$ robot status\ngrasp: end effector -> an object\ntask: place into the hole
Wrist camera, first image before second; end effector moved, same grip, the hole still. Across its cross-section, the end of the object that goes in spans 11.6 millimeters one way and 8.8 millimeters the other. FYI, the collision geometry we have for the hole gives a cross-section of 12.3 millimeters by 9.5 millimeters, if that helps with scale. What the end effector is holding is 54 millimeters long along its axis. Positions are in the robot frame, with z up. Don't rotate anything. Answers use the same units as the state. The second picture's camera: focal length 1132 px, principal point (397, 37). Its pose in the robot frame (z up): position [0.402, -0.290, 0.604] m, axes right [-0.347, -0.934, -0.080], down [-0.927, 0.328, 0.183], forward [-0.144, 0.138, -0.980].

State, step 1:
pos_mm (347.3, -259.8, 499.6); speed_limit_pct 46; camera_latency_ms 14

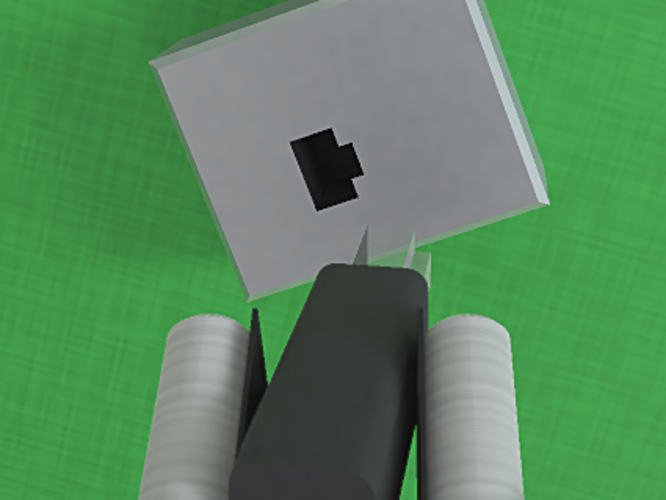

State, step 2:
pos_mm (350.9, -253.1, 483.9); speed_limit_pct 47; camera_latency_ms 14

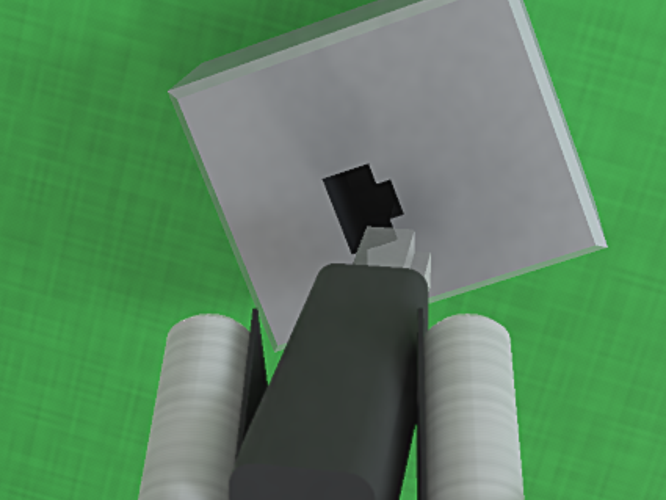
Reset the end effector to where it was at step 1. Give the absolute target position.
(347.3, -259.8, 499.6)

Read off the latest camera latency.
14 ms
